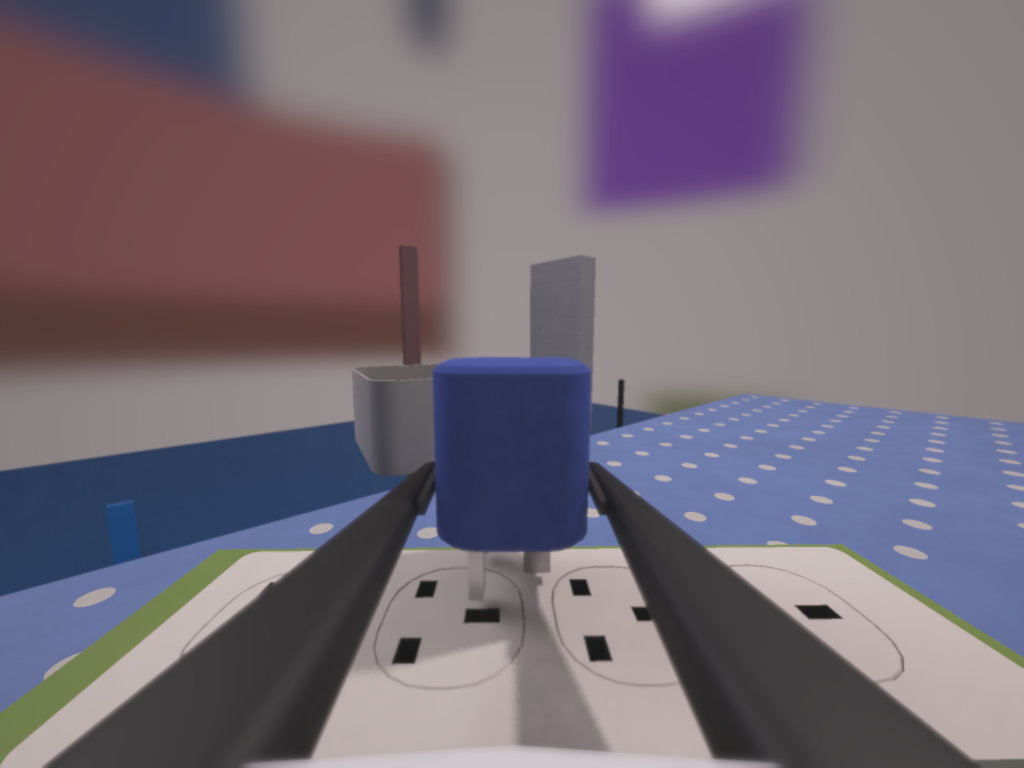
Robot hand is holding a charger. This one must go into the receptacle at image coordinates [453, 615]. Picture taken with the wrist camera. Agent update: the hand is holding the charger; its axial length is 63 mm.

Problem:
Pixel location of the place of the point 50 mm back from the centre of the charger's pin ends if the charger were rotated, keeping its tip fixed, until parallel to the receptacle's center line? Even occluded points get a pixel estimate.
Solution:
(511, 407)
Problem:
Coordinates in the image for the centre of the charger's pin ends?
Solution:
(511, 569)
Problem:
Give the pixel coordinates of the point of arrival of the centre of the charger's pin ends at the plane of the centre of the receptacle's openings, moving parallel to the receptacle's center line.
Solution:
(511, 579)
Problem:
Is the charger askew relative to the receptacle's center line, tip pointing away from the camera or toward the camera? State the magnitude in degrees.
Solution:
0°
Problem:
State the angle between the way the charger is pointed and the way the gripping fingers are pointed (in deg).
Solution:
93°
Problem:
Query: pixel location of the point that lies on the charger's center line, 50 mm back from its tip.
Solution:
(512, 407)
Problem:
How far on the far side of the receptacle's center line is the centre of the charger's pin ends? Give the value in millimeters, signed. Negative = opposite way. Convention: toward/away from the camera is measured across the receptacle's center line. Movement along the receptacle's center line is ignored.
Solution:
+13.9
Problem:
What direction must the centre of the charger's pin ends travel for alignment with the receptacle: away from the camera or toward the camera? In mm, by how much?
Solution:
Toward, 13.9 mm
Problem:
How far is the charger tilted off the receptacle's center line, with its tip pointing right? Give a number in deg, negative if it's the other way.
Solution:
0
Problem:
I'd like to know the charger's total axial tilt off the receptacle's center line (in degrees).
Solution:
0°
